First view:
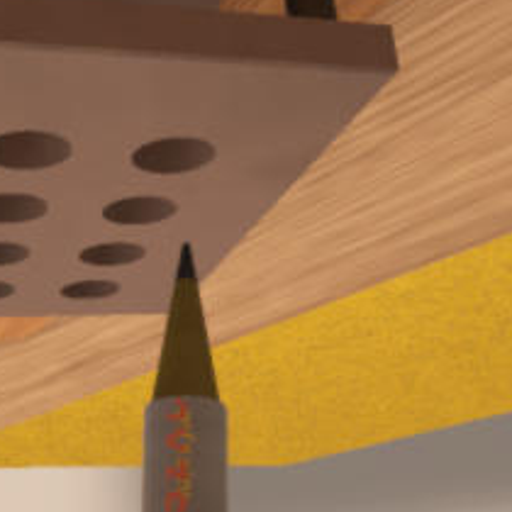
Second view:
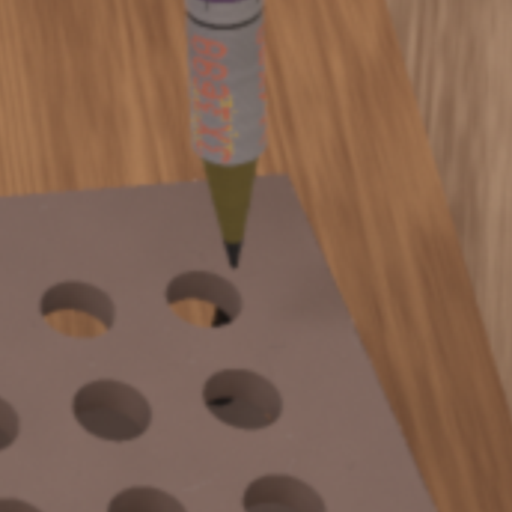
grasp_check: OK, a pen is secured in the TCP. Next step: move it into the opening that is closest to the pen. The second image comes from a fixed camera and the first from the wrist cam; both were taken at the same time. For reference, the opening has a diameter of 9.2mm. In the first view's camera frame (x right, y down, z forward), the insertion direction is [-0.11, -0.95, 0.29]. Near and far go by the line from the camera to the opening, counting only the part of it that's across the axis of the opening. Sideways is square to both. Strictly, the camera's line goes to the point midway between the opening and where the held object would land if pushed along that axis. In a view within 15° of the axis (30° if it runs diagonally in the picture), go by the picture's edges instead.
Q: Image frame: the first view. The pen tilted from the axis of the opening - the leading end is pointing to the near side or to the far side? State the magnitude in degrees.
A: Far side, 10°
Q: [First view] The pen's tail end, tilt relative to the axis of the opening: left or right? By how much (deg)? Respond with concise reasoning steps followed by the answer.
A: Leading end at [186, 244]
20 mm back along its center line: [185, 420]
If it were straight, that would be at [205, 428]
The difference has a component of 18.8 px left
At about 9.95 px/mm, that's 18.8 / 9.95 = 1.9 mm
Its tail end leans asin(1.9 / 20) = 5° that way, so its leading end points right
Answer: Left, 5°
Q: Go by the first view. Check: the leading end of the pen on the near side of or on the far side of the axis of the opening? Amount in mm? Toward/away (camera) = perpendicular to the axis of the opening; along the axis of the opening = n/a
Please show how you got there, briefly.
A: The first view: leading end at [186, 244], opening at [173, 156]
The second view: leading end at [234, 266], opening at [203, 298]
Let g be the gap along the axis, d the offset away from the first view's camera, and s the offset to the right in the first view
s ≈ 0.3 mm
In the first view it looks 9.6 mm out along the axis: 0.91 g + 0.41 d = 9.6
In the second view it looks 4.5 mm out along the axis: 0.69 g - 0.53 d + 0.5 s = 4.5
Solving: g = 9.0 mm, d = 3.5 mm
Answer: Far side, 3.5 mm
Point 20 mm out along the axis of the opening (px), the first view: [192, 335]
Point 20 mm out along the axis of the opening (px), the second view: [229, 183]
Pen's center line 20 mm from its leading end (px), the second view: [228, 134]
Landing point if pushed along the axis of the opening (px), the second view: [222, 317]
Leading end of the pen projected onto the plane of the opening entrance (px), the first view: [178, 168]
